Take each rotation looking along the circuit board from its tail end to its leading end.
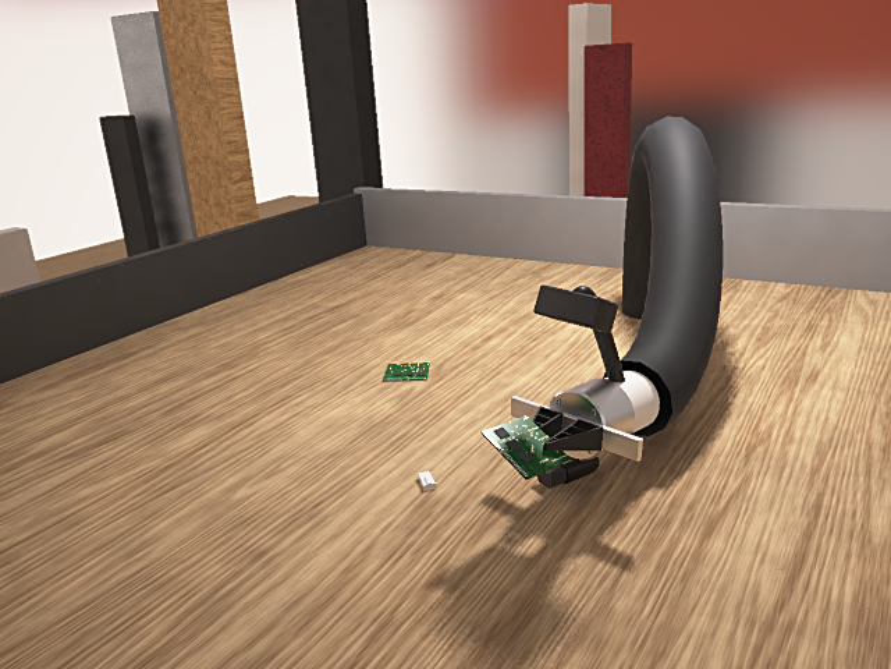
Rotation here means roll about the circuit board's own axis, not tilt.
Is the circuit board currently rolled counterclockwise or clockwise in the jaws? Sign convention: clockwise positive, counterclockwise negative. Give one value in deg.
-23

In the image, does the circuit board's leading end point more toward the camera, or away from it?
toward
